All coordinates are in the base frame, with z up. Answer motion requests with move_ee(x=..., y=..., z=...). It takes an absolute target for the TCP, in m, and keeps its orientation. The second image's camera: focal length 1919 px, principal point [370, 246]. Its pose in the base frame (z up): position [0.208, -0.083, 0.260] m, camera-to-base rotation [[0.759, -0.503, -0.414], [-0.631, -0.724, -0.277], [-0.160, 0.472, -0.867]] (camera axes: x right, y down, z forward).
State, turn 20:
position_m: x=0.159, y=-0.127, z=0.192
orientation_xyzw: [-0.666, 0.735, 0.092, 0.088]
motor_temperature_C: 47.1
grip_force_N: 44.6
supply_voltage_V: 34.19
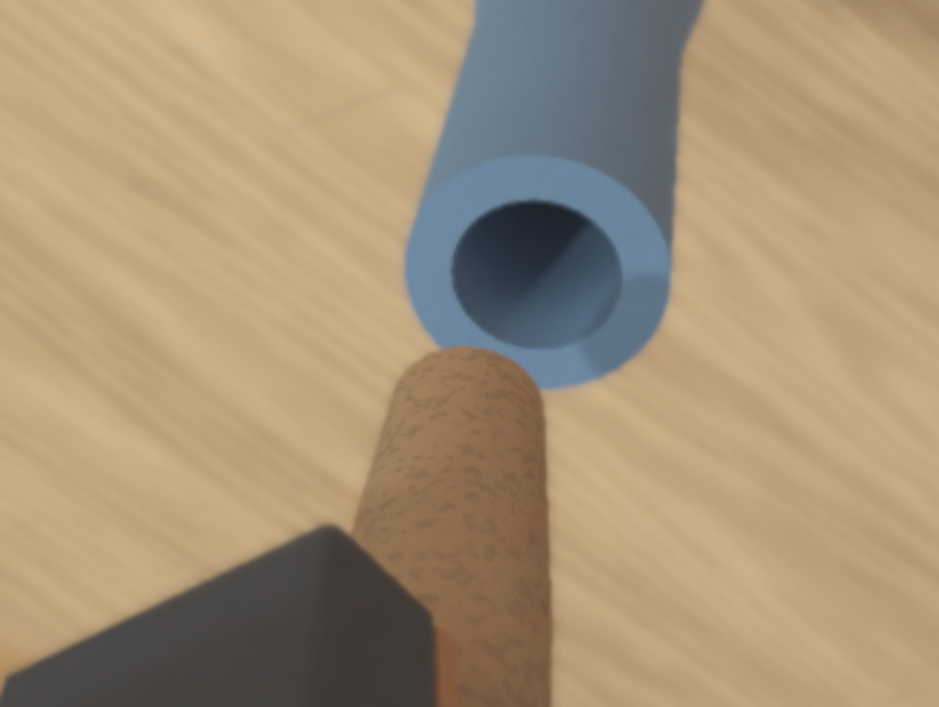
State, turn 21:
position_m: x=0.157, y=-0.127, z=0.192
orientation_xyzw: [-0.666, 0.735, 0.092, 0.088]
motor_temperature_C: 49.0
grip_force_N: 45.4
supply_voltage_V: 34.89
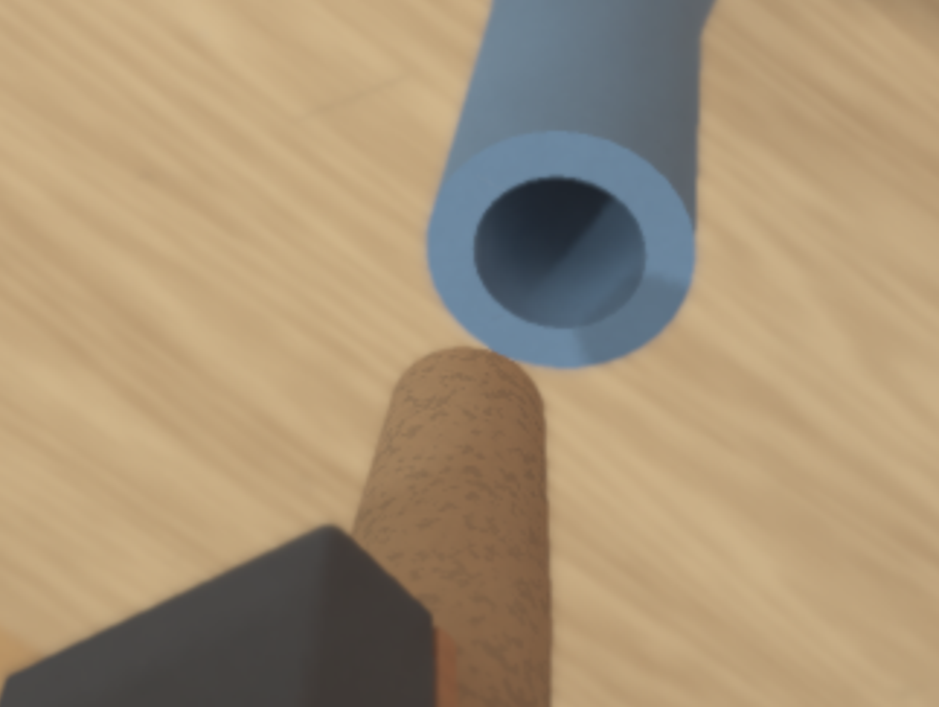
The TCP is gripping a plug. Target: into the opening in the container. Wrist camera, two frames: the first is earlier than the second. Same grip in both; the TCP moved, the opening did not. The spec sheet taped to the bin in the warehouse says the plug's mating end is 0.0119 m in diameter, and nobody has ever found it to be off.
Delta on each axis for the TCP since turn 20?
x=-0.002, y=0.000, z=0.000
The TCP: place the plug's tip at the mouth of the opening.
move_ee(x=0.160, y=-0.130, z=0.171)
